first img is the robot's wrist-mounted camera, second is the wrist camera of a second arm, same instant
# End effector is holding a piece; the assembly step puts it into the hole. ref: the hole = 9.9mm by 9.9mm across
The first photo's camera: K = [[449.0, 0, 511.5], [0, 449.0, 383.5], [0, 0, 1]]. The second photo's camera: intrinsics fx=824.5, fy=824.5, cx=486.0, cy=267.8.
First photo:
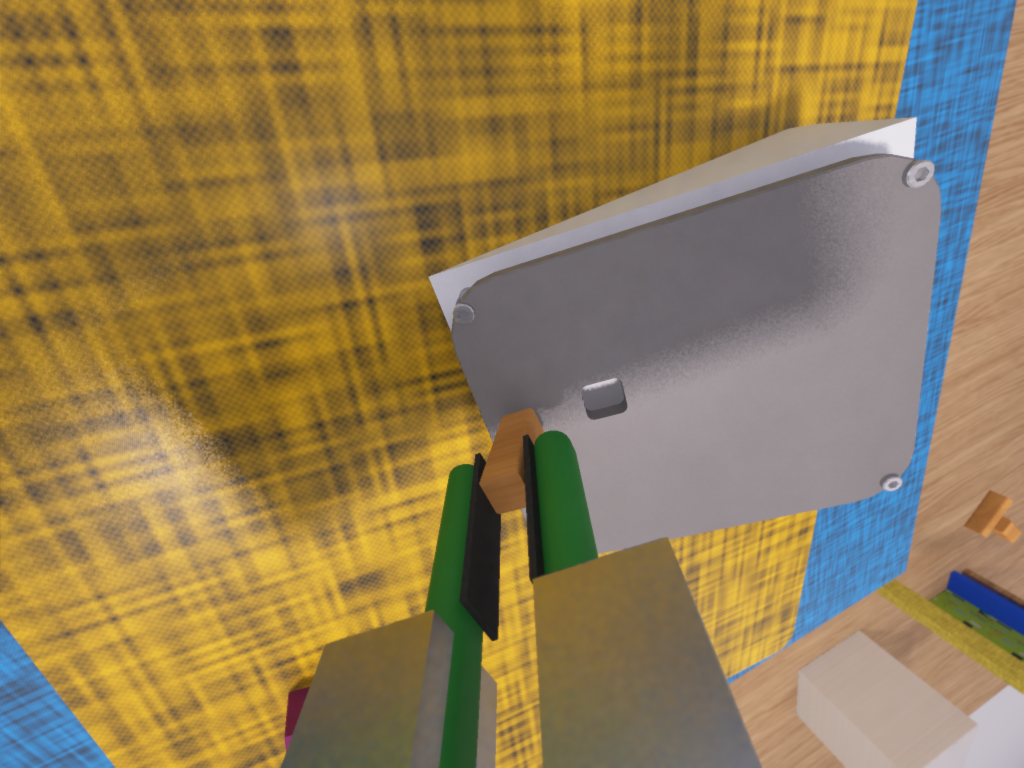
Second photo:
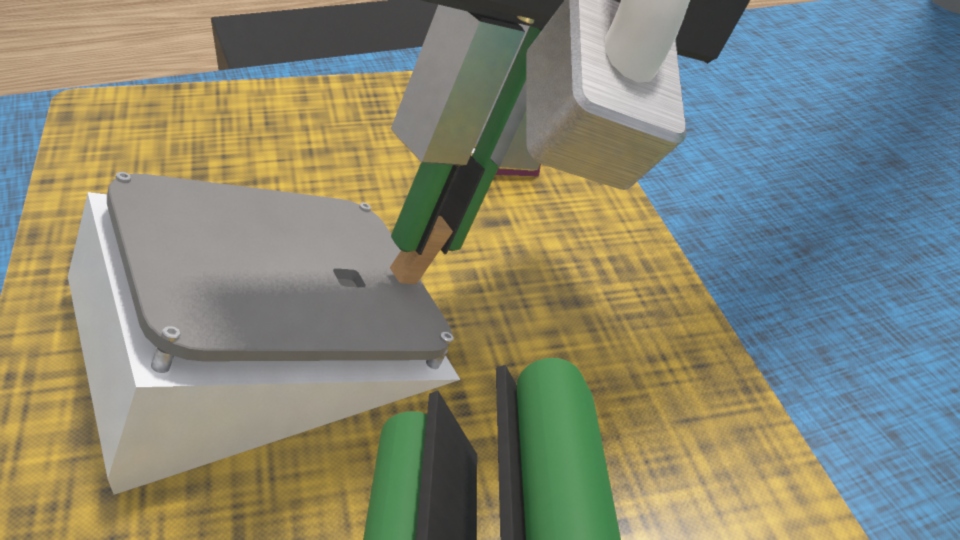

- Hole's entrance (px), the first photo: (604, 399)
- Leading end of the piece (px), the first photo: (523, 426)
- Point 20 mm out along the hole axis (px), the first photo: (620, 449)
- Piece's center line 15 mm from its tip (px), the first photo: (513, 464)
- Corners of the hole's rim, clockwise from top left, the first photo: (579, 387), (620, 376), (628, 411), (588, 421)
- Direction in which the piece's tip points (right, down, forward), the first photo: [0.15, -0.44, 0.88]
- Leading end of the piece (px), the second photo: (403, 275)
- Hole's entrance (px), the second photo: (349, 277)
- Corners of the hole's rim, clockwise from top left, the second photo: (331, 268), (357, 269), (367, 287), (341, 286)
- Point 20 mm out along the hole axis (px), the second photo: (370, 230)
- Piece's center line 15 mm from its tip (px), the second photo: (424, 243)
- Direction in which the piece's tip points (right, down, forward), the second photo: [-0.54, 0.73, 0.42]
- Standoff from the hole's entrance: 3 mm
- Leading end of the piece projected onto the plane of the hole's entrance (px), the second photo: (400, 281)
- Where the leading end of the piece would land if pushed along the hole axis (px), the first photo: (523, 420)

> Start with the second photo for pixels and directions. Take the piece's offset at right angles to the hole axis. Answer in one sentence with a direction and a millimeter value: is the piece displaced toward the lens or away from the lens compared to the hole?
It is displaced 12 mm away from the lens.

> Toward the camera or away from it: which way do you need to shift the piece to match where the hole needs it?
Toward

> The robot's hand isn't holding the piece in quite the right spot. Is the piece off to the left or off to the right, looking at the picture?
It's off to the right.

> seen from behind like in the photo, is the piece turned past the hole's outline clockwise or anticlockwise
anticlockwise

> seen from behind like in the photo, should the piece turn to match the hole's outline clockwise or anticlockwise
clockwise

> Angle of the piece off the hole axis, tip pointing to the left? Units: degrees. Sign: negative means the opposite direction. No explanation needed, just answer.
8

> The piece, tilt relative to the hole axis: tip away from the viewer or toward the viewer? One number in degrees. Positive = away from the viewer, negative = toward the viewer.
-1

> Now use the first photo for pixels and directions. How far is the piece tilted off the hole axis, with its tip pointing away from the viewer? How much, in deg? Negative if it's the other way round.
3

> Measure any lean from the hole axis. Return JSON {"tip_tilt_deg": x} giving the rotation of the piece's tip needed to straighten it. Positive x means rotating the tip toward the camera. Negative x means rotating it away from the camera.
{"tip_tilt_deg": 3}

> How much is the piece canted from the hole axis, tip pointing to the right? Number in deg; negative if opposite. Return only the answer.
7
